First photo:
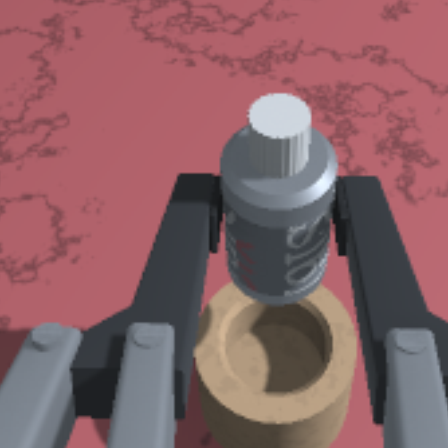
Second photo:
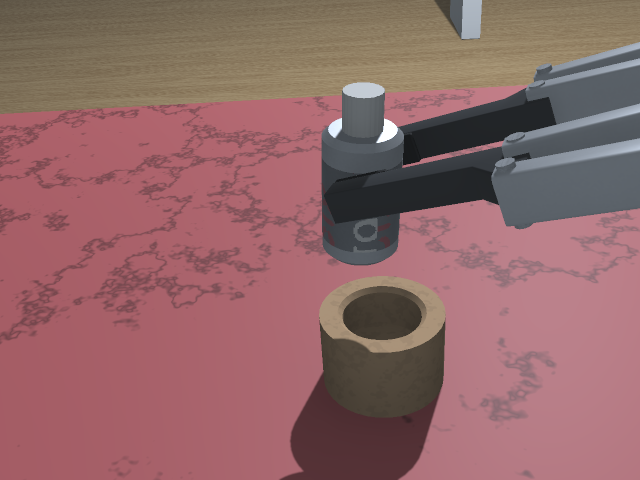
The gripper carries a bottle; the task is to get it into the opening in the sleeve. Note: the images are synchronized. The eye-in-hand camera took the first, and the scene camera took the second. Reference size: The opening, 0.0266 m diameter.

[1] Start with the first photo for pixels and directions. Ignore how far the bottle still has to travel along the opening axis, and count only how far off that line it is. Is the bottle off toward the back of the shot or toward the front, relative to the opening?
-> Toward the back
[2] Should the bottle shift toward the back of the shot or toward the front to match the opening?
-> Toward the front
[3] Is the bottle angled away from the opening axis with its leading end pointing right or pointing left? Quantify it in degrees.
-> 0°
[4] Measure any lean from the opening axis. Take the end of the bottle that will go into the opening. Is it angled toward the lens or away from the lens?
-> Away from the lens
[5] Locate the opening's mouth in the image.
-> (275, 340)
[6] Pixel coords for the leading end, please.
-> (276, 263)
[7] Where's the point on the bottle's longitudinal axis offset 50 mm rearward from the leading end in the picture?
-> (279, 127)
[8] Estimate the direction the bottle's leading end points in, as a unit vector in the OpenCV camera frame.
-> [0.01, 0.73, 0.69]
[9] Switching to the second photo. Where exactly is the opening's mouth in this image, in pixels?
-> (381, 311)
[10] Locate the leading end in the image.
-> (360, 247)
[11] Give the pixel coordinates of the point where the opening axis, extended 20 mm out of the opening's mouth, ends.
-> (380, 261)
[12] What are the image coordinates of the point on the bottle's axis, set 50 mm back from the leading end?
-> (363, 101)
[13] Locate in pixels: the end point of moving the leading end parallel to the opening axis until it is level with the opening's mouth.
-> (362, 308)
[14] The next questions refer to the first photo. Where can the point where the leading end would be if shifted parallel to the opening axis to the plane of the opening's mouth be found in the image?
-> (275, 316)
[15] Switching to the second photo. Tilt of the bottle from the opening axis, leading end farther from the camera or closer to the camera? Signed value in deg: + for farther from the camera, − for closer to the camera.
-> +1
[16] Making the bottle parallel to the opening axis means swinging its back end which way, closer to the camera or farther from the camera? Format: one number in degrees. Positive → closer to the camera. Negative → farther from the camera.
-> -1
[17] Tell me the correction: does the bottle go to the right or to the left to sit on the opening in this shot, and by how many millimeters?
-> To the right, 6.5 millimeters
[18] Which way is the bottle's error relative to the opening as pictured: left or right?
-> Left
